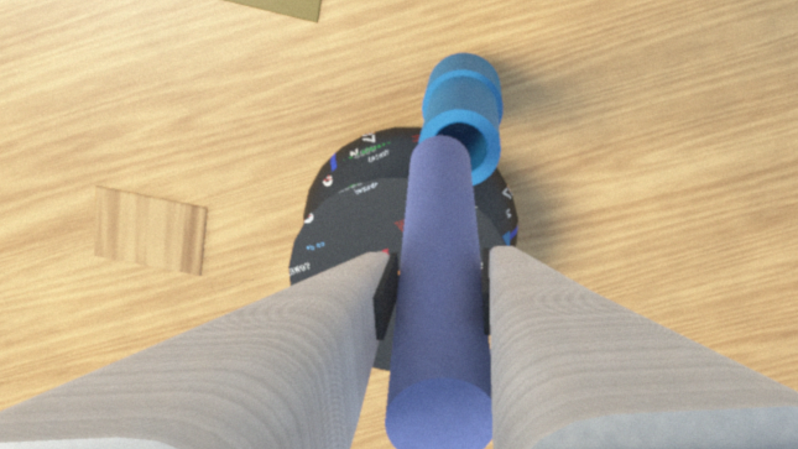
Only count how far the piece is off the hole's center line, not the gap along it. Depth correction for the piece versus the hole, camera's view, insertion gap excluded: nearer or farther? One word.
farther
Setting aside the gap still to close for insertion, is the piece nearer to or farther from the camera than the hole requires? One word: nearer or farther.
nearer
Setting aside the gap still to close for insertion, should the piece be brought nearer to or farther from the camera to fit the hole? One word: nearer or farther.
farther
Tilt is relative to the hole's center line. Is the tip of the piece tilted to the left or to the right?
The tip is tilted to the left.
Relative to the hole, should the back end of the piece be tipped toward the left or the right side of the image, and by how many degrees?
Toward the left side, 3 degrees
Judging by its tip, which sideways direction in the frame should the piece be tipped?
Right
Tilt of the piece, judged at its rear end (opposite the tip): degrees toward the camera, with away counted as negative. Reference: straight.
-2°
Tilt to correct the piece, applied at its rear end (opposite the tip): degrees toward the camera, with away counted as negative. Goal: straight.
2°
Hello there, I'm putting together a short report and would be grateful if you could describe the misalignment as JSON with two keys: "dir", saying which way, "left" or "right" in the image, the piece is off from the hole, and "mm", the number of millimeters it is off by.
{"dir": "left", "mm": 5}
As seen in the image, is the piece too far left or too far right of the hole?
Too far left
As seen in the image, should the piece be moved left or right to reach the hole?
Right
